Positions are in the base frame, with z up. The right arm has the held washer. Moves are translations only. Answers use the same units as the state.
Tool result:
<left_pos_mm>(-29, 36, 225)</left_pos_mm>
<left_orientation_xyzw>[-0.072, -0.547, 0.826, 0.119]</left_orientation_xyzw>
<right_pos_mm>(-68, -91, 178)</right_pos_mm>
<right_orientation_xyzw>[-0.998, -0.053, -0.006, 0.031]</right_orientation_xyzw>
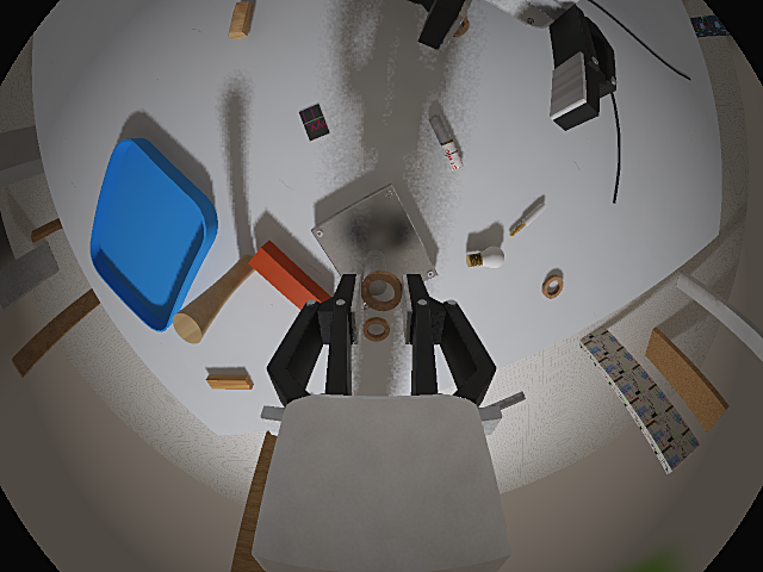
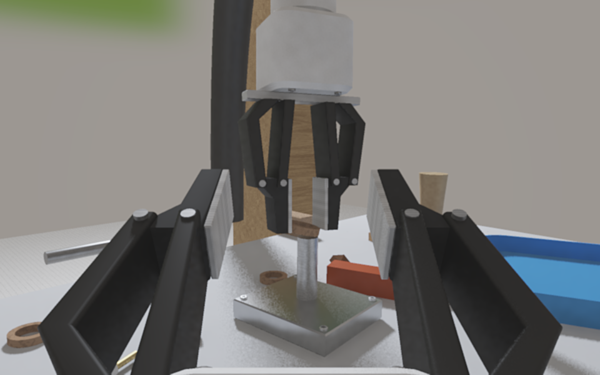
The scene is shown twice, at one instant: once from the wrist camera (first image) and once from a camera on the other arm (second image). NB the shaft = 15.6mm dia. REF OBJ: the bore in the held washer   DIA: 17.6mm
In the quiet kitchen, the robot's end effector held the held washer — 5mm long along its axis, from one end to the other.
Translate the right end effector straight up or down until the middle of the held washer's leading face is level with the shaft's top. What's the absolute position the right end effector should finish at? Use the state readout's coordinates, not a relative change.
(-68, -91, 174)
